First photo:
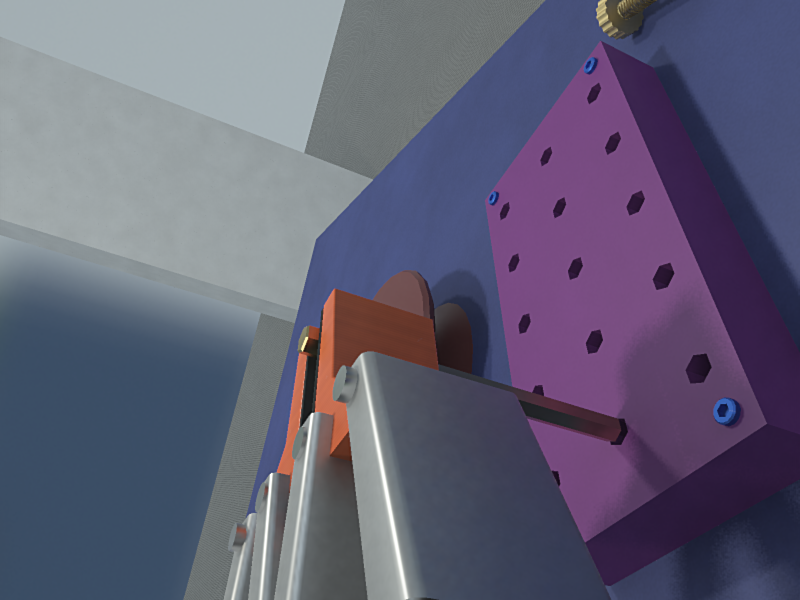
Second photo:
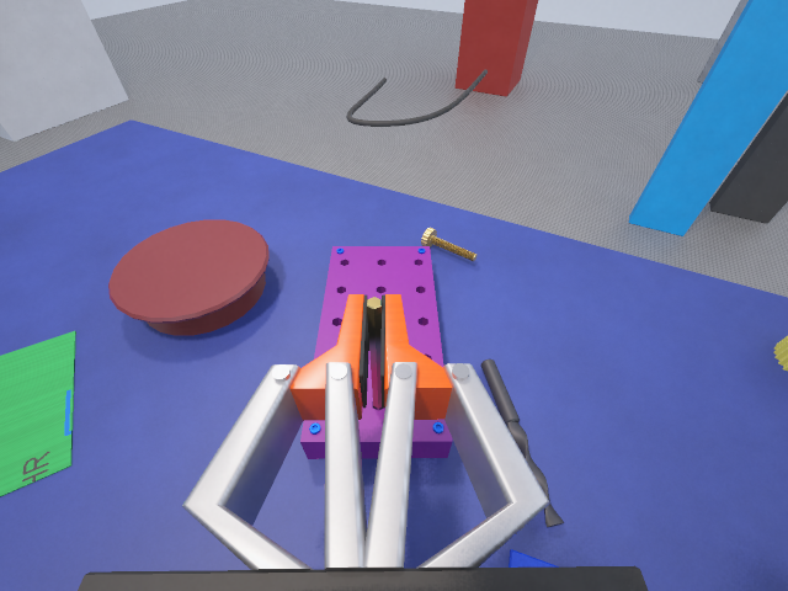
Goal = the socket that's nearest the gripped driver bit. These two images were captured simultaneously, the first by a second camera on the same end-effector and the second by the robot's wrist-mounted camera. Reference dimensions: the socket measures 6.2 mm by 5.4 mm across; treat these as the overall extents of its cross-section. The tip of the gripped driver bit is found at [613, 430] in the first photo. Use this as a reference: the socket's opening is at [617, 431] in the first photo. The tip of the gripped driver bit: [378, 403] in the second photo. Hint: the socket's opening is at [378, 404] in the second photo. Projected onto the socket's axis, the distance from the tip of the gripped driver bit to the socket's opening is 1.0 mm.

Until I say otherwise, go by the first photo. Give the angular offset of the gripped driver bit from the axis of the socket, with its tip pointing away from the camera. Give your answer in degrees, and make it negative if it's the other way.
0
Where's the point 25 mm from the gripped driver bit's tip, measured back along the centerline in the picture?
[508, 399]
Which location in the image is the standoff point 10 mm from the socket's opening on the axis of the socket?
[577, 419]
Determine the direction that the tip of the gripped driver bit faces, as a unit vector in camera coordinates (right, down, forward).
[0.90, 0.30, 0.33]
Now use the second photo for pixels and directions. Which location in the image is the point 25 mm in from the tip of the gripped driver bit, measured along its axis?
[377, 373]
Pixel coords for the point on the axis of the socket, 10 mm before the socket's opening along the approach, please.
[378, 393]
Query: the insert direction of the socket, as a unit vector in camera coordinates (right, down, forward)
[0.00, 0.69, 0.73]
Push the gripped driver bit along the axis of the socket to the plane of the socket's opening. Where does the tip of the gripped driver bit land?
[378, 404]
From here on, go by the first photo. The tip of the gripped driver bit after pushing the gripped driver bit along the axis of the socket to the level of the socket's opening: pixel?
[617, 431]
